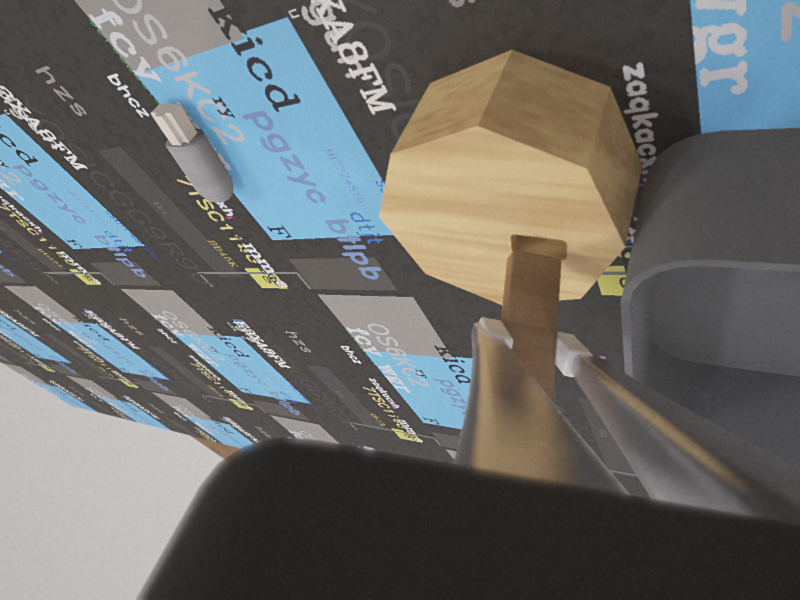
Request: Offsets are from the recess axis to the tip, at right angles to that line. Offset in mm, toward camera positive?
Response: 1 mm
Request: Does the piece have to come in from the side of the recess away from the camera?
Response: No
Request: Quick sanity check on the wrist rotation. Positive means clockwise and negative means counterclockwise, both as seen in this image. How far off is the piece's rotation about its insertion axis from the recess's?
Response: 24°
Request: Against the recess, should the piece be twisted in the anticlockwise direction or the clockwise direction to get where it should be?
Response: anticlockwise
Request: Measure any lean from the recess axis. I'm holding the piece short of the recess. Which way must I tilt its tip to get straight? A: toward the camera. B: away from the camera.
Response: B
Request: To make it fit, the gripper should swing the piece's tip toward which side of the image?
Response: Right
